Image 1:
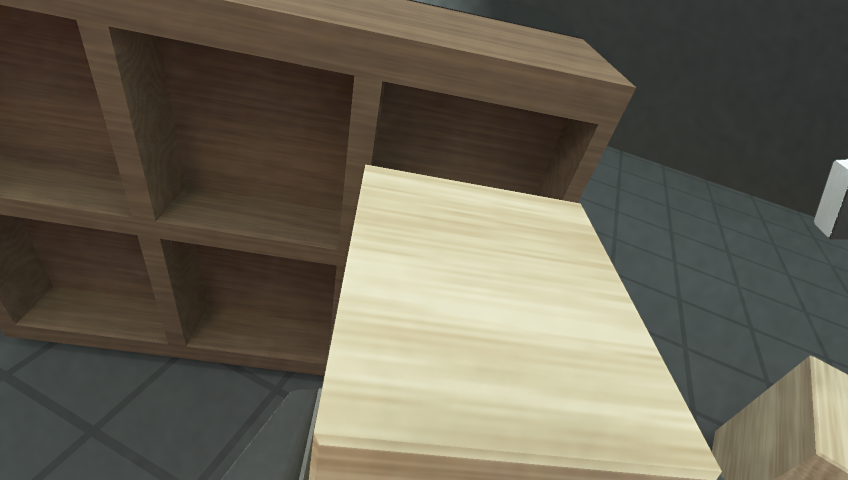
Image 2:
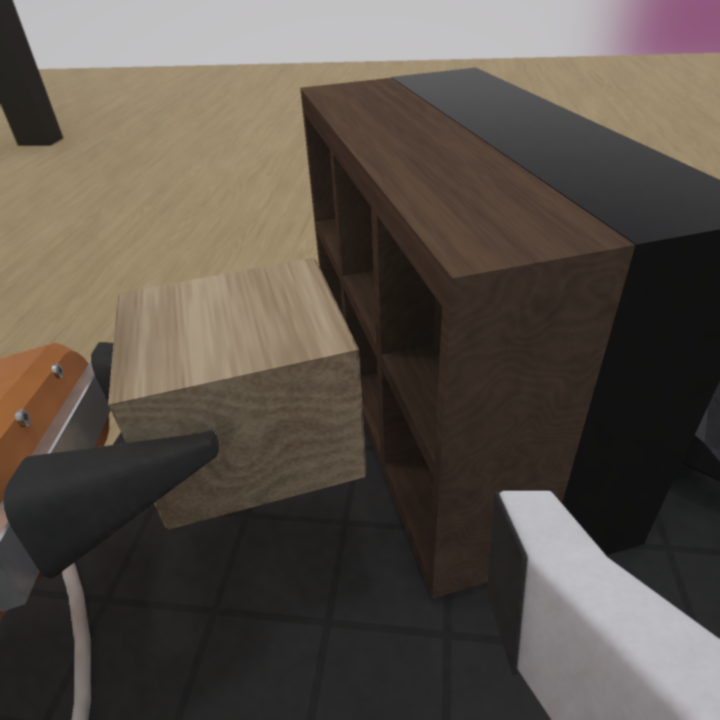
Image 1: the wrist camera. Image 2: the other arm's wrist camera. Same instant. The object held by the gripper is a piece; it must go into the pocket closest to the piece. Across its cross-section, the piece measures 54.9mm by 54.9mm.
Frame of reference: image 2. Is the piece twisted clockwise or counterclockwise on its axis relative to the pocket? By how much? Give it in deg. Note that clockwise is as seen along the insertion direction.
1° clockwise
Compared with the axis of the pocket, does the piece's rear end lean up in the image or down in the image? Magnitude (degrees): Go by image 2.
1° down
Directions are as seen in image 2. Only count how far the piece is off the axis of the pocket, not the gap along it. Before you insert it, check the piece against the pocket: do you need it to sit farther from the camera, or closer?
Closer
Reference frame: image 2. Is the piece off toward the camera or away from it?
away
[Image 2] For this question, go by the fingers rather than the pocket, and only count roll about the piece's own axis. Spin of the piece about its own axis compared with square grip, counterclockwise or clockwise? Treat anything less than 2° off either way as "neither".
Clockwise
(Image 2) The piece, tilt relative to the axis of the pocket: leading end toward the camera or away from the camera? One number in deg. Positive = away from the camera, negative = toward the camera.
1
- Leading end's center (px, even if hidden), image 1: (448, 263)
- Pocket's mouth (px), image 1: (465, 196)
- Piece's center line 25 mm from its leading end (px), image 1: (454, 333)
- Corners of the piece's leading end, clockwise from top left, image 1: (368, 166), (574, 203), (506, 333), (346, 312)
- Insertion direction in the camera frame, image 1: [0.02, -0.62, 0.78]
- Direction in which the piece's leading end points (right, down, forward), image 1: [-0.01, -0.63, 0.78]
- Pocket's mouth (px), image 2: (404, 336)
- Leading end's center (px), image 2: (340, 365)
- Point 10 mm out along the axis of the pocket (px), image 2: (376, 341)
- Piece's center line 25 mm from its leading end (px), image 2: (268, 381)
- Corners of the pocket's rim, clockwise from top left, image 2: (377, 215), (442, 306), (434, 462), (381, 354)
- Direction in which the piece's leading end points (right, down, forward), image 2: [0.96, -0.21, 0.19]
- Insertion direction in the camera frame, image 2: [0.96, -0.20, 0.18]
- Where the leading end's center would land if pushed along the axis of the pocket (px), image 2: (401, 352)
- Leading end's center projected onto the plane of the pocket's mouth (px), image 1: (446, 219)
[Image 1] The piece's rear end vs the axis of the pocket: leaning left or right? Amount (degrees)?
1° right
